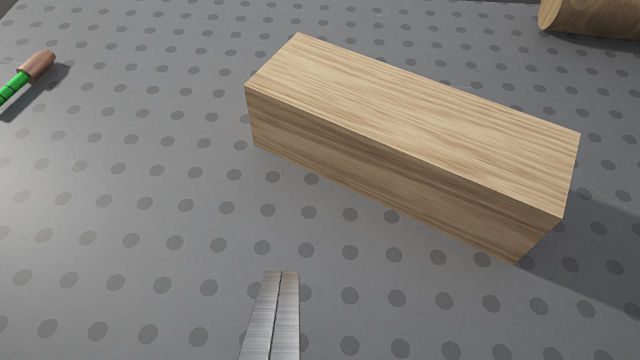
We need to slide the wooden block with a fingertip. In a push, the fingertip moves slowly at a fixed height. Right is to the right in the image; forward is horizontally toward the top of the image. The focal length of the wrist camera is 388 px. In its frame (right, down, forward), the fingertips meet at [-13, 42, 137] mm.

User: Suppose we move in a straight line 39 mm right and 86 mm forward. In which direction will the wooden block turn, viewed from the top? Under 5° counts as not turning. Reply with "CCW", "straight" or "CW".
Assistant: CW

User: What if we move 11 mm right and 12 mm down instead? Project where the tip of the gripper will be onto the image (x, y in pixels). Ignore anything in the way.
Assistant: [311, 309]

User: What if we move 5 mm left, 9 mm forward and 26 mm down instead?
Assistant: [275, 297]
